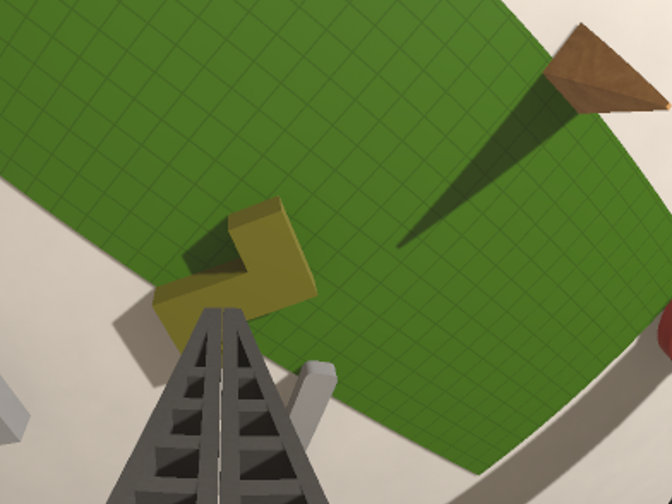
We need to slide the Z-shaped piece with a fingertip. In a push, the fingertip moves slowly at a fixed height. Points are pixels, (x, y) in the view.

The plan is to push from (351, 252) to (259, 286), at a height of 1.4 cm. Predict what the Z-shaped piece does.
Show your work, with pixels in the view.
In the view, it goes mostly left.
The center of mass is at (234, 292).
The push's line passes through the center of mass.
Pushing left, through the center of mass, slides it with almost no turn.
Answer: It slides along with almost no turn.
